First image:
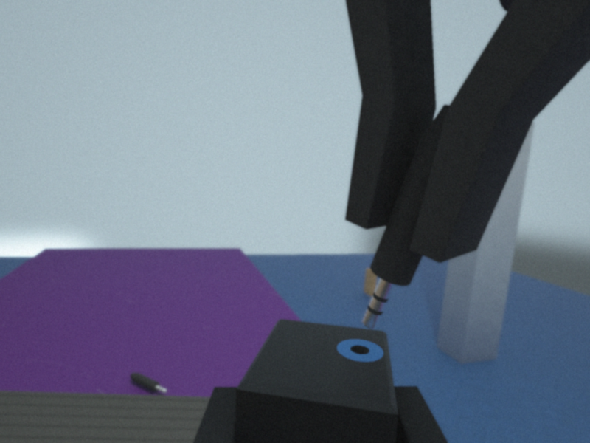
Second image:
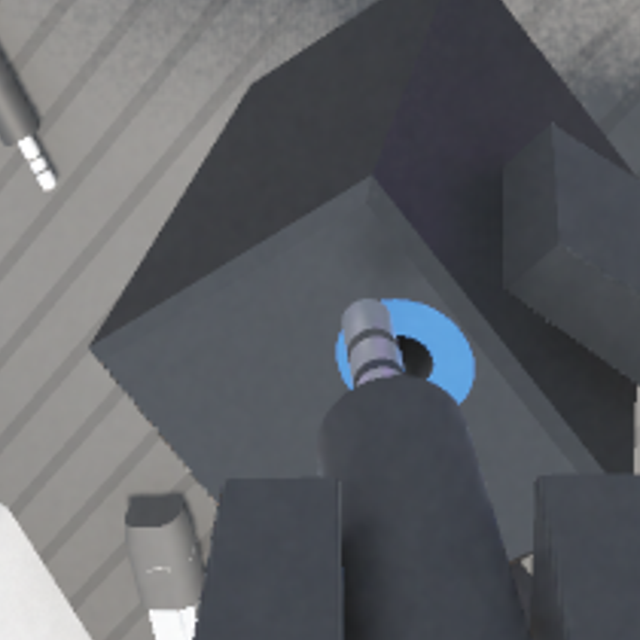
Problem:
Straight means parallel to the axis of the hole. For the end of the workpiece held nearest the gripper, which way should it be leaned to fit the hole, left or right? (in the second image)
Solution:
left
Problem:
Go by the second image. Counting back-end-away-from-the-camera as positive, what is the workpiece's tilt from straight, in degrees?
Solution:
-7.6 degrees
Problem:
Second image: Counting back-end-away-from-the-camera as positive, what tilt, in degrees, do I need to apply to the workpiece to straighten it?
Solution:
7.6 degrees
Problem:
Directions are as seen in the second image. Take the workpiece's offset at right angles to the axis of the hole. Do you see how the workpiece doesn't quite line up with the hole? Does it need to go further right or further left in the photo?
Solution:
It needs to go further right.
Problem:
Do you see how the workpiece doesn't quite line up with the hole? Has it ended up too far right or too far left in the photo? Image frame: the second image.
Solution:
It's ended up too far left.
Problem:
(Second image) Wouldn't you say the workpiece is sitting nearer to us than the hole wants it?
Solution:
Yes
